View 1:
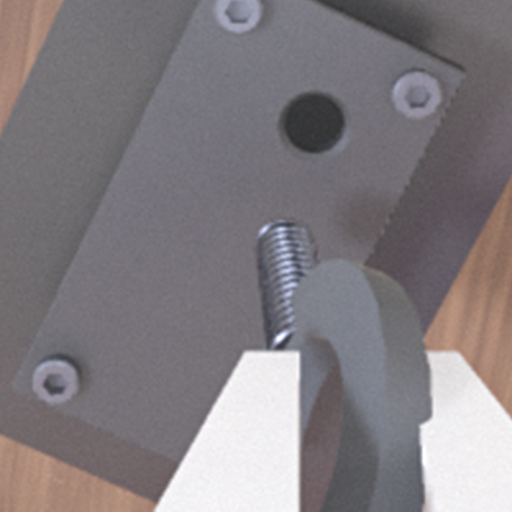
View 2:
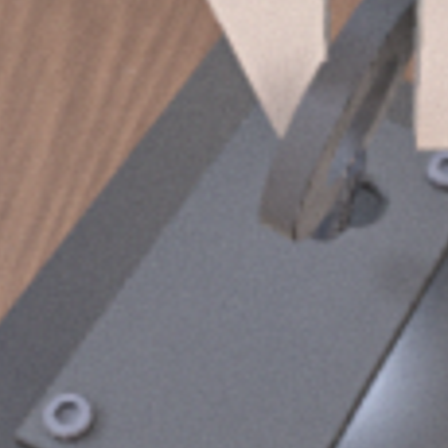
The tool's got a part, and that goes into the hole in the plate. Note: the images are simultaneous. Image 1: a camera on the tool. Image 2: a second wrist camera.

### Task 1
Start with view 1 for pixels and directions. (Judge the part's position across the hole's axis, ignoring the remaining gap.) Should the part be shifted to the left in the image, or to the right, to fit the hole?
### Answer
It should be shifted to the right.
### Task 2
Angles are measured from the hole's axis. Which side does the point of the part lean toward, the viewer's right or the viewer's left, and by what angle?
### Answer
The viewer's left, 5.3°
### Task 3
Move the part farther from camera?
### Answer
No
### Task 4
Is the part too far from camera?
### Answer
Yes
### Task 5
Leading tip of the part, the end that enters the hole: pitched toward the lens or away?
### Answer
Toward the lens
